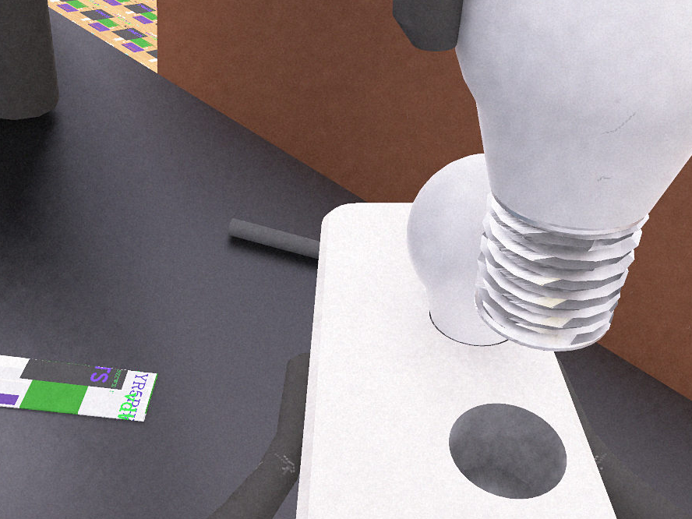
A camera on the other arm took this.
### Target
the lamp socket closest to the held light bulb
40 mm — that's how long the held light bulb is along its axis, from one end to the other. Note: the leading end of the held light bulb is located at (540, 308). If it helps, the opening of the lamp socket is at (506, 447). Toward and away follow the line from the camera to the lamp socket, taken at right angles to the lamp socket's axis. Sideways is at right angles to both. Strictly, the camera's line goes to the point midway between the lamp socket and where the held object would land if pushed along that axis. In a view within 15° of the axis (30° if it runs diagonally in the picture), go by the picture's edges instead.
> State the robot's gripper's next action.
It's lined up and straight, so slide it straight in.

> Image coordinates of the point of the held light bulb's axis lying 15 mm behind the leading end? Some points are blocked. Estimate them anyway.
(571, 176)

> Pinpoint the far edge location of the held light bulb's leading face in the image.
(548, 272)

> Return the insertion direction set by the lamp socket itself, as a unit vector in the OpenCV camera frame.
[0.00, 0.80, 0.60]

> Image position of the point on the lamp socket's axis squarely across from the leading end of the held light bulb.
(540, 308)

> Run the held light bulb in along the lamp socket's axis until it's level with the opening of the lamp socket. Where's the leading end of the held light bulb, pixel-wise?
(506, 447)

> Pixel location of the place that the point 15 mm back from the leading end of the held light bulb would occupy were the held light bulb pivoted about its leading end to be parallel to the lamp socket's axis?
(571, 176)
